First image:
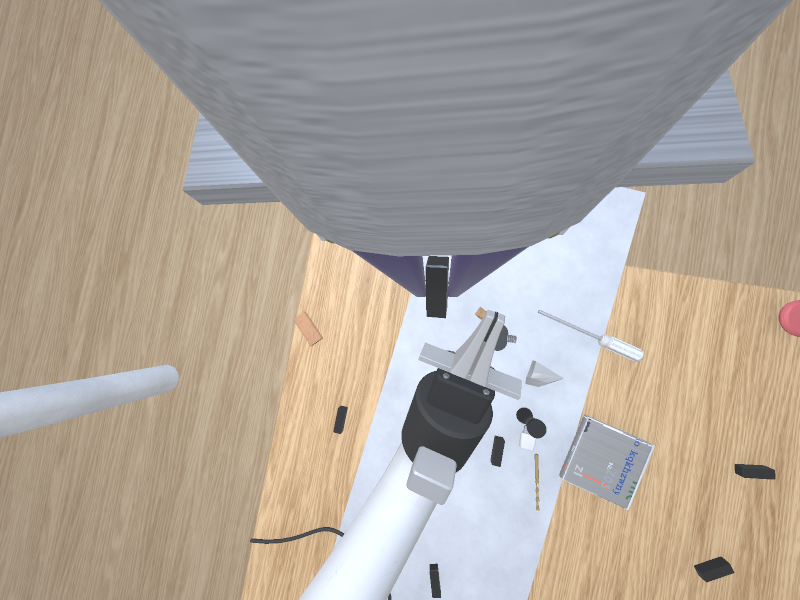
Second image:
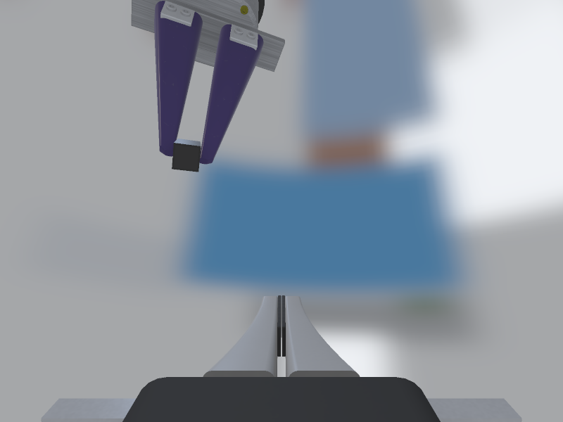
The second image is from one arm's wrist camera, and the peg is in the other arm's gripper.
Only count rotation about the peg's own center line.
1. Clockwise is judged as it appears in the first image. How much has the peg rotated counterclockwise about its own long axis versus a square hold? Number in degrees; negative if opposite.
-6.2

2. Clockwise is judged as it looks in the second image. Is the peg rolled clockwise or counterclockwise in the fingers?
Counterclockwise
